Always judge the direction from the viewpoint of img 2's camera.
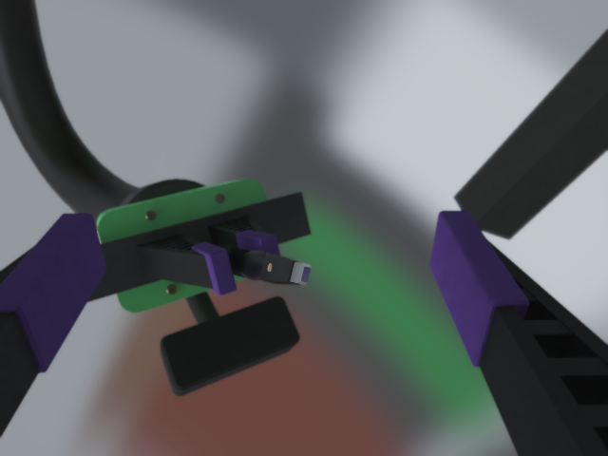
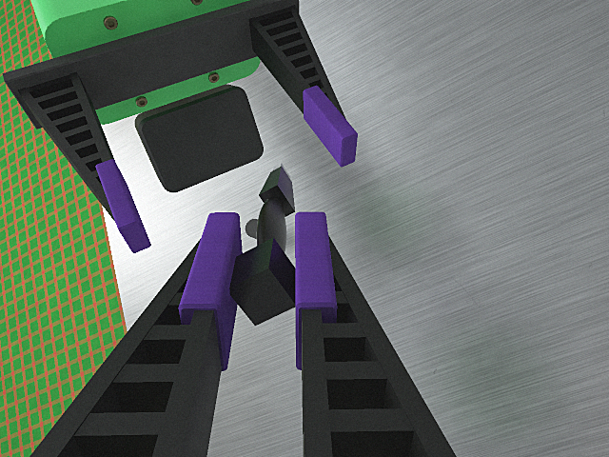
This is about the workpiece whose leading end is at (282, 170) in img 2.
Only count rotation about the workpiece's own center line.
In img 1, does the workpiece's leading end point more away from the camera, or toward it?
Toward

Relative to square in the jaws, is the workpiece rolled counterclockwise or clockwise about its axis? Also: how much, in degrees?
31 degrees counterclockwise
